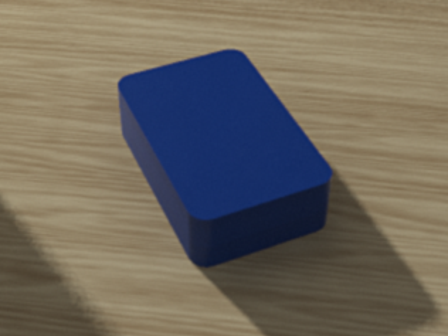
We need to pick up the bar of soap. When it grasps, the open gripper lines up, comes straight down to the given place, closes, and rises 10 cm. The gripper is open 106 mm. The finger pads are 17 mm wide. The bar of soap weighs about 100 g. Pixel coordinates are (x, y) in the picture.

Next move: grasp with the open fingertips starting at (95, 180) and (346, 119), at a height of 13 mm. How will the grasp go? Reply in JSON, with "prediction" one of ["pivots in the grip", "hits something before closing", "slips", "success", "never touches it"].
{"prediction": "success"}
